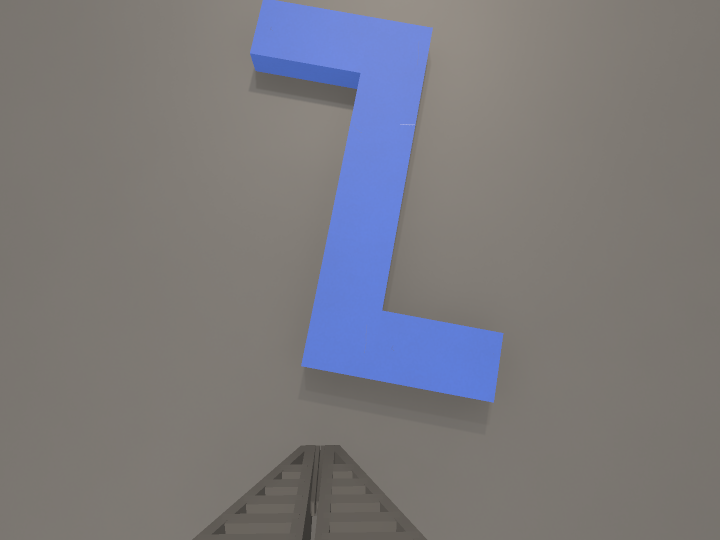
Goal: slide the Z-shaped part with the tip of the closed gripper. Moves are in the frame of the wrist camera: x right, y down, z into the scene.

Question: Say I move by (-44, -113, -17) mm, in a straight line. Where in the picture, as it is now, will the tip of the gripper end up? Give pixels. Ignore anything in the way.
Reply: (150, 50)

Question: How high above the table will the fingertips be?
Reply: 42 mm

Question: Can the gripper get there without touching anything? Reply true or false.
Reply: true
